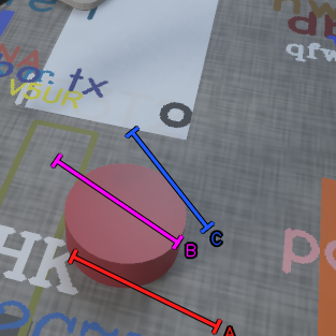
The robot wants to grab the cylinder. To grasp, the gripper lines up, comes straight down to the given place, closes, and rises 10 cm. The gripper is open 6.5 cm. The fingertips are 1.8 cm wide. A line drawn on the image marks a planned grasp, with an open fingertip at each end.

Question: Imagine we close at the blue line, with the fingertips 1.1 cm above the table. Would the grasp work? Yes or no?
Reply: No
